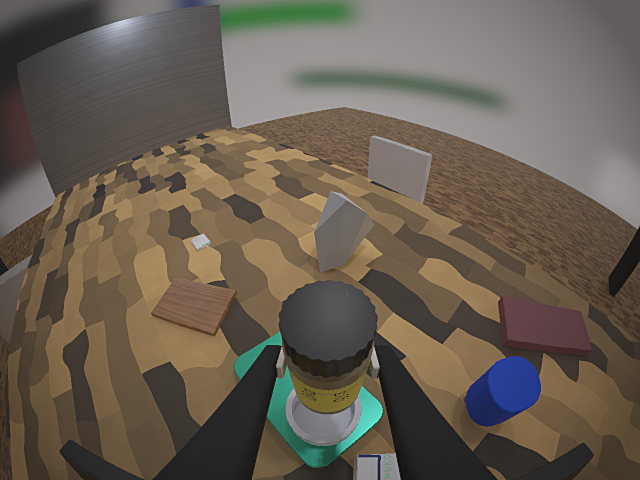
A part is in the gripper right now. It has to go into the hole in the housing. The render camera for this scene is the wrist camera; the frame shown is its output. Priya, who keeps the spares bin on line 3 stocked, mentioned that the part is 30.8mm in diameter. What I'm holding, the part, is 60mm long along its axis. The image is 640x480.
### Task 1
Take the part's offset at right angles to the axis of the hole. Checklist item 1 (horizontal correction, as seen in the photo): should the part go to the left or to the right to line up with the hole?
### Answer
Left
